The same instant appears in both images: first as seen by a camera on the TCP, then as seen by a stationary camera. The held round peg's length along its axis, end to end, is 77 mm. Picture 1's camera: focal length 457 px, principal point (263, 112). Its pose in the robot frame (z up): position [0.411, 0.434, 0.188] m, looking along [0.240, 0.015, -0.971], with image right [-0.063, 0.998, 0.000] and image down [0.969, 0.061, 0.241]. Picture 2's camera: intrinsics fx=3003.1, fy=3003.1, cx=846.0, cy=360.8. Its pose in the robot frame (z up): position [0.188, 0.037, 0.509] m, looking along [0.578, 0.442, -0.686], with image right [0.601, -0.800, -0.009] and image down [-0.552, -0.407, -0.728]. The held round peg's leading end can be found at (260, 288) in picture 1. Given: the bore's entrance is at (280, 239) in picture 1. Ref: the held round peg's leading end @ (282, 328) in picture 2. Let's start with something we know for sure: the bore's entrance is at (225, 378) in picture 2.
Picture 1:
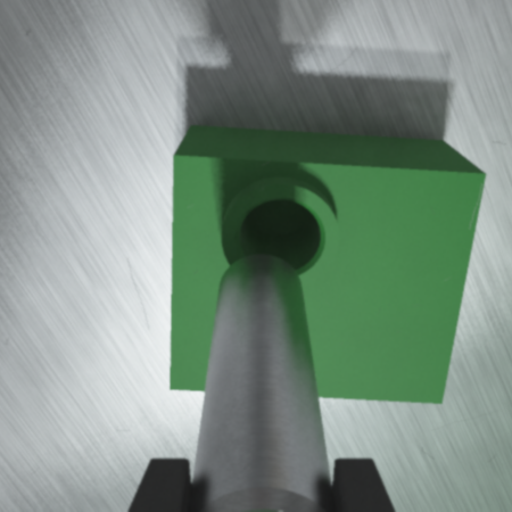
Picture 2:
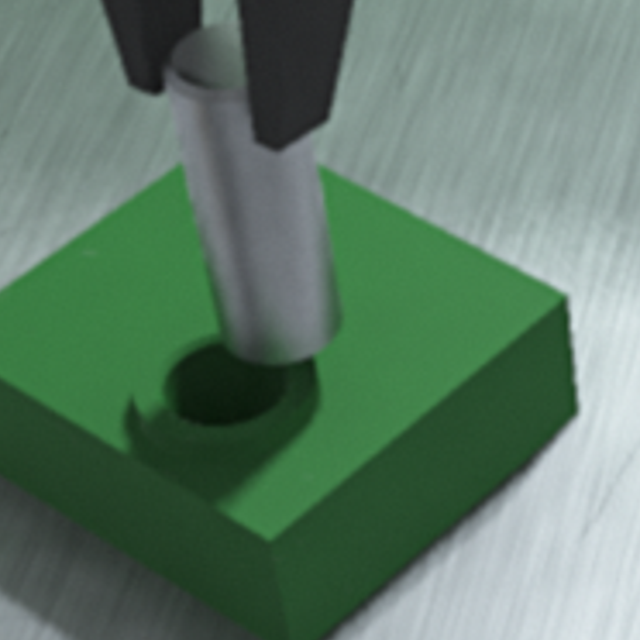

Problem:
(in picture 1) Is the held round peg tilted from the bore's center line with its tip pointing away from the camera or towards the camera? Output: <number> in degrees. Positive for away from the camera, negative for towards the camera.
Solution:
0
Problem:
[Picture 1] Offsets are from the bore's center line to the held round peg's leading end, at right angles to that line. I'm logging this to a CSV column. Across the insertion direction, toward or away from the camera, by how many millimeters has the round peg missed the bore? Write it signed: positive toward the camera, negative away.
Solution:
-13.2
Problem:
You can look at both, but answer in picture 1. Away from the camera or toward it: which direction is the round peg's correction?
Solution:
Toward the camera.
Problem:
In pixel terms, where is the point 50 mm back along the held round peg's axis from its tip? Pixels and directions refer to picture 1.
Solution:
(261, 422)
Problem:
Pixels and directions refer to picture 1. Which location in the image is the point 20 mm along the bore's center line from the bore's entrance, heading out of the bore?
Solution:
(282, 272)
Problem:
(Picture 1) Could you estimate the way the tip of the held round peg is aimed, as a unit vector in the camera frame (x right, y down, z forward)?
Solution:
[-0.01, -0.24, 0.97]
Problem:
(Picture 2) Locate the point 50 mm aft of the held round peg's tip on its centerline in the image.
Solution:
(248, 154)
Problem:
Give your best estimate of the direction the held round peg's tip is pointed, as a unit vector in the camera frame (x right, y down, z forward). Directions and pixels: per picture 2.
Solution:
[0.02, 0.73, 0.68]
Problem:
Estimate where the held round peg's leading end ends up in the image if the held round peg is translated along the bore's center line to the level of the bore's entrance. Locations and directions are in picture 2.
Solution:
(287, 355)
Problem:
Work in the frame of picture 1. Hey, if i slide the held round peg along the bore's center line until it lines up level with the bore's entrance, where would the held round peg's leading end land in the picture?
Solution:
(260, 273)
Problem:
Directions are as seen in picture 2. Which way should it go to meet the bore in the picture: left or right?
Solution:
Left
